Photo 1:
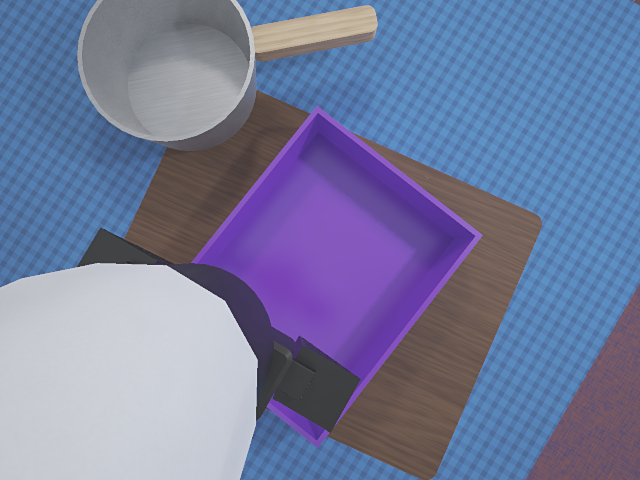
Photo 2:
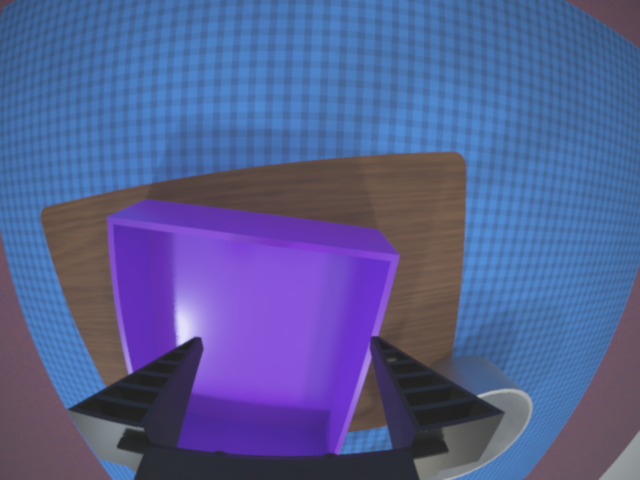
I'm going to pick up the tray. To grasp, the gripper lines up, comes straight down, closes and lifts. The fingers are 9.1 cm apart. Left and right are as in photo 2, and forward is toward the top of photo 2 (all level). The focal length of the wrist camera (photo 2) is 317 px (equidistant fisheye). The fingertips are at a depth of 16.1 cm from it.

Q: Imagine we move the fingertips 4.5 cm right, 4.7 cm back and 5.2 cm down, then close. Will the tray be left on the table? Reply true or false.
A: false

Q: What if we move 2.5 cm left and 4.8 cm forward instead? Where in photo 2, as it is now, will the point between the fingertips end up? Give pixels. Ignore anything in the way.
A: (227, 262)

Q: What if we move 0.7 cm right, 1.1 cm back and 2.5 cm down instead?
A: (299, 335)
